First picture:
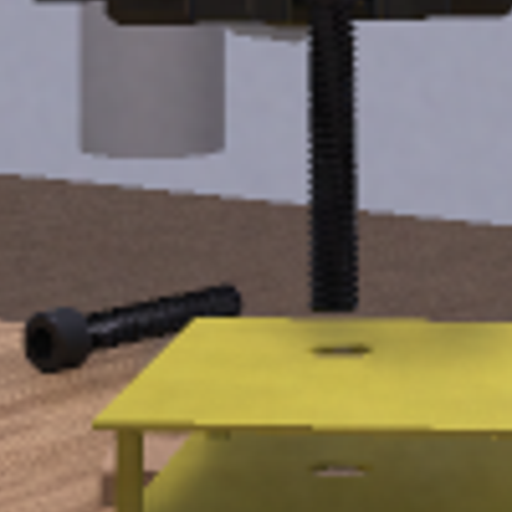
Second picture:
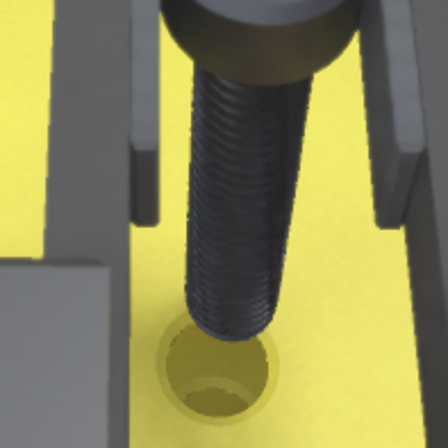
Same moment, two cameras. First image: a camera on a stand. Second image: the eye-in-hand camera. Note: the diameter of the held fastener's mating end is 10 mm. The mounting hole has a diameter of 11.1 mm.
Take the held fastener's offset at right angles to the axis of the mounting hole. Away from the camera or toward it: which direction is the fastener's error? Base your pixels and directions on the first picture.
Toward the camera.
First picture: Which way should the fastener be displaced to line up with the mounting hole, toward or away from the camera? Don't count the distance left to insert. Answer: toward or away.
away
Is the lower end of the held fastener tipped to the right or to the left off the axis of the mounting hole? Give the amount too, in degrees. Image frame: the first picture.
Right, 1°
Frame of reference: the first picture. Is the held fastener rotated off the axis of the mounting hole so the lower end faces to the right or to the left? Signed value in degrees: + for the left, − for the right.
-1
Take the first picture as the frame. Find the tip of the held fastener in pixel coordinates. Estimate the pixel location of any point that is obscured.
[334, 308]
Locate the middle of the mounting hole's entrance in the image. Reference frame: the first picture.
[339, 349]
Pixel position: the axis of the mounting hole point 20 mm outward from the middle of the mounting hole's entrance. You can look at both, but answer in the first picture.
[339, 246]
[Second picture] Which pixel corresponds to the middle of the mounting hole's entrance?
[217, 363]
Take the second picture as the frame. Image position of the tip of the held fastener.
[231, 298]
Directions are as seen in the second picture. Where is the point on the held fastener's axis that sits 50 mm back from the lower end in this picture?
[254, 58]
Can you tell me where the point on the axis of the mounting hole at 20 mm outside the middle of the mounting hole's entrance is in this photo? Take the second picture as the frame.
[221, 290]
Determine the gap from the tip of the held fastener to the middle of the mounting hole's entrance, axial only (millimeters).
8.7 mm
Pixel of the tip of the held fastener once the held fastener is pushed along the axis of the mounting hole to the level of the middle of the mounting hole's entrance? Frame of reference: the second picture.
[228, 329]
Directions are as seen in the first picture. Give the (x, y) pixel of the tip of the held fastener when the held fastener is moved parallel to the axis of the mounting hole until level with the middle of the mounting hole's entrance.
[334, 353]
